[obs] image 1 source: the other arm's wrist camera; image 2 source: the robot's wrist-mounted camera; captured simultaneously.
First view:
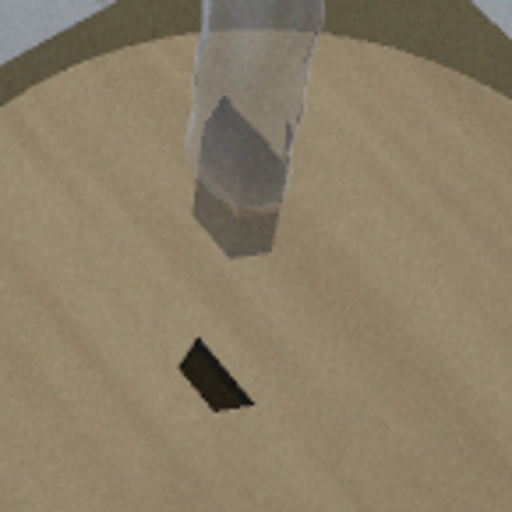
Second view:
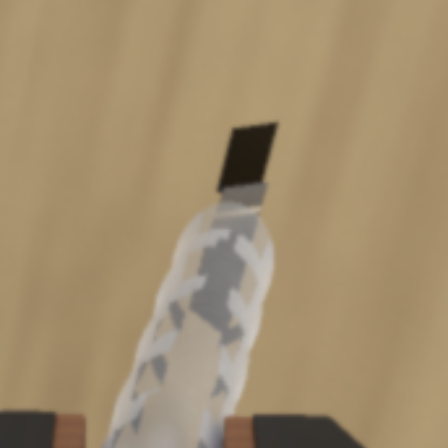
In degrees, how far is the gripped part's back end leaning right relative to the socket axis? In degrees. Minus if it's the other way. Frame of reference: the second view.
0.1
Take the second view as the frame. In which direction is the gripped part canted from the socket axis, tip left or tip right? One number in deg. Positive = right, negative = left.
-0.1
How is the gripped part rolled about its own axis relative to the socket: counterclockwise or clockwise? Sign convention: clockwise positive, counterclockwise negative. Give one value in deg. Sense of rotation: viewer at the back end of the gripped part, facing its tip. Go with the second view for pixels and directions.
0.0
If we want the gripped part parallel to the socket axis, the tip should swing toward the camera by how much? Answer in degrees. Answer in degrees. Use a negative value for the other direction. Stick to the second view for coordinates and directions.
0.0
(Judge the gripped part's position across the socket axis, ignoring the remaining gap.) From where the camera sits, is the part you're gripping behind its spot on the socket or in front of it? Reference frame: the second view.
In front
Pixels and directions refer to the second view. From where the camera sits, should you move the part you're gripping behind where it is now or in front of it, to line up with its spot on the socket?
Behind
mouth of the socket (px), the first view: (211, 380)
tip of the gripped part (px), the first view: (225, 229)
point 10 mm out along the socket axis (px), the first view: (219, 328)
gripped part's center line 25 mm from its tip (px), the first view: (255, 46)
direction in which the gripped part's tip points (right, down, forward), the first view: [0.00, 0.47, 0.88]
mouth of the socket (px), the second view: (245, 165)
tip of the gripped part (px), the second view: (236, 225)
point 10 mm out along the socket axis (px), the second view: (233, 199)
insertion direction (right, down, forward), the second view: [0.06, -0.45, 0.89]
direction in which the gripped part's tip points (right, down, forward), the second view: [0.06, -0.45, 0.89]
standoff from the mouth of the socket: 23.1 mm
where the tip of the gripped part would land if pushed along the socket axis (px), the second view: (261, 144)
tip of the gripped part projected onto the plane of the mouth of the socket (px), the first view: (205, 358)
